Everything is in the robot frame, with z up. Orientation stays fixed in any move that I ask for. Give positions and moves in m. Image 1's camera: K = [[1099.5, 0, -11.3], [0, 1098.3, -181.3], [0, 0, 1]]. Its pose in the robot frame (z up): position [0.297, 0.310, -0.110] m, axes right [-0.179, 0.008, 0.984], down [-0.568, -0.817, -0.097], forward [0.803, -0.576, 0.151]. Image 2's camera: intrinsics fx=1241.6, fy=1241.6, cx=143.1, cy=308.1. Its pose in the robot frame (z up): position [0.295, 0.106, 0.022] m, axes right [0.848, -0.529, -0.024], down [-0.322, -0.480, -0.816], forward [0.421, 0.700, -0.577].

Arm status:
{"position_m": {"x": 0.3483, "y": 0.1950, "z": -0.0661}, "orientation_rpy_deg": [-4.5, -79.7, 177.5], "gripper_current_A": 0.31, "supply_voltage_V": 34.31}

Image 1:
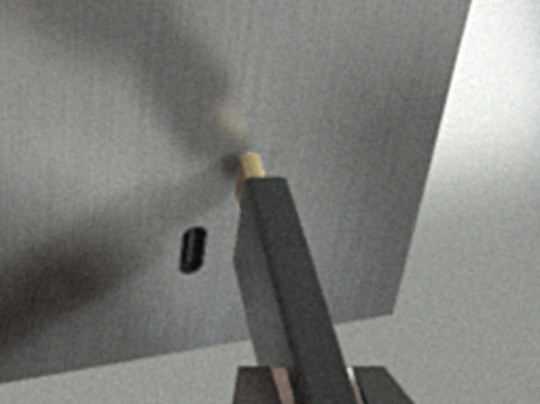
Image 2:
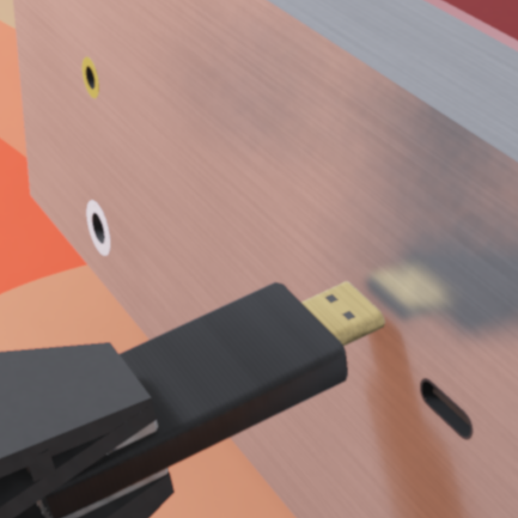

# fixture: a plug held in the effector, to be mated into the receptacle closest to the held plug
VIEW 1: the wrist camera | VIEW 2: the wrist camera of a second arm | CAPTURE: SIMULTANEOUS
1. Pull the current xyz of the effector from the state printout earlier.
{"x": 0.3483, "y": 0.1950, "z": -0.0661}
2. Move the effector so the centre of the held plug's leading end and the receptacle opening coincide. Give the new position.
{"x": 0.3481, "y": 0.1807, "z": -0.0717}
